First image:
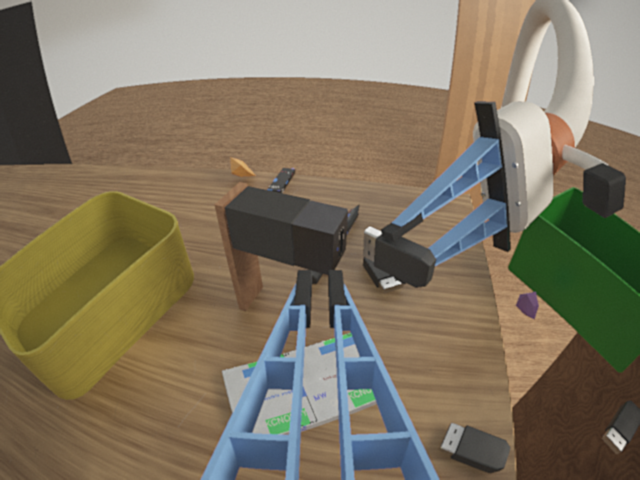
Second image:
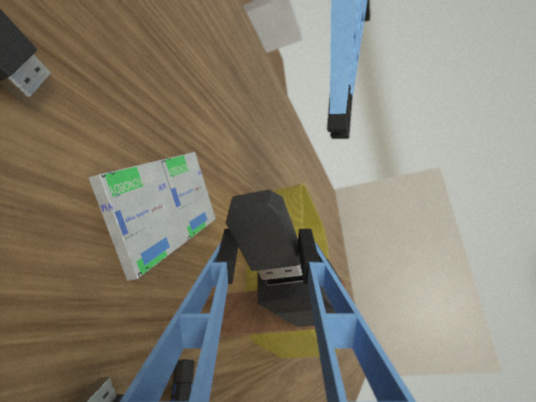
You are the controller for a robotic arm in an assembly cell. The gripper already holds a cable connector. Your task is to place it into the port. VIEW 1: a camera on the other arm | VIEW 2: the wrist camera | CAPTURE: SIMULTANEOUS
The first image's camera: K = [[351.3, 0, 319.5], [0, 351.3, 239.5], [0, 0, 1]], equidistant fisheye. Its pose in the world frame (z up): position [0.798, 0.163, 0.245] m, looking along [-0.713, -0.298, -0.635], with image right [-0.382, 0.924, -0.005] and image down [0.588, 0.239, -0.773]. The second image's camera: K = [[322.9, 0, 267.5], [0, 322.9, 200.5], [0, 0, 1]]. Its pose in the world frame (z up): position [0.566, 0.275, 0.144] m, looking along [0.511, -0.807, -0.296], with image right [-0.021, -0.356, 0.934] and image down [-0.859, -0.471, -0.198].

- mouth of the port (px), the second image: [285, 275]
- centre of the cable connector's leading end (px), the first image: [366, 241]
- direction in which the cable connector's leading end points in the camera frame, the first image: [-0.74, -0.39, 0.55]
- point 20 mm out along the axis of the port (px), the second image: [273, 264]
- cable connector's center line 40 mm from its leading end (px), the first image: [417, 266]
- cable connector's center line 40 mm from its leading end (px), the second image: [257, 216]
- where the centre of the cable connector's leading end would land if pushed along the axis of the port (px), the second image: [291, 280]
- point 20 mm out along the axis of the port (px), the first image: [368, 250]
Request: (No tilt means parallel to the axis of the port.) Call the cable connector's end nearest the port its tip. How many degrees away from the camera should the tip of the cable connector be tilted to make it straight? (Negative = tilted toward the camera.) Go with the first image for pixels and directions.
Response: -17°
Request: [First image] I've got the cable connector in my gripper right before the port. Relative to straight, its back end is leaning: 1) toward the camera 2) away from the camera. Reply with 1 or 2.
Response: 1
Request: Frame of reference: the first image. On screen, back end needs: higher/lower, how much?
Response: Higher, 11°
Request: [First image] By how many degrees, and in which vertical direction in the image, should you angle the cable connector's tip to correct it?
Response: 11° down
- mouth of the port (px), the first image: [340, 242]
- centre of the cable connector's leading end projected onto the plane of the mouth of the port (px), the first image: [342, 235]
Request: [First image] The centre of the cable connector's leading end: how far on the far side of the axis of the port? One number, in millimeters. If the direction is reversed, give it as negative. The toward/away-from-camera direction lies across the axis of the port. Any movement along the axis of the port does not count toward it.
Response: 0.3
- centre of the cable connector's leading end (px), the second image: [282, 271]
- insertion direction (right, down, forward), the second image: [0.36, 0.47, 0.81]
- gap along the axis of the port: 17.0 mm
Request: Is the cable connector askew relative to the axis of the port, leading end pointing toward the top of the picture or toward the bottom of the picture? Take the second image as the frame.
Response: down
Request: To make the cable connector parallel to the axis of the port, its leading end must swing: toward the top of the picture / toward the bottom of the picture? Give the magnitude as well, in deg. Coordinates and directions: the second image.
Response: up, 20 deg
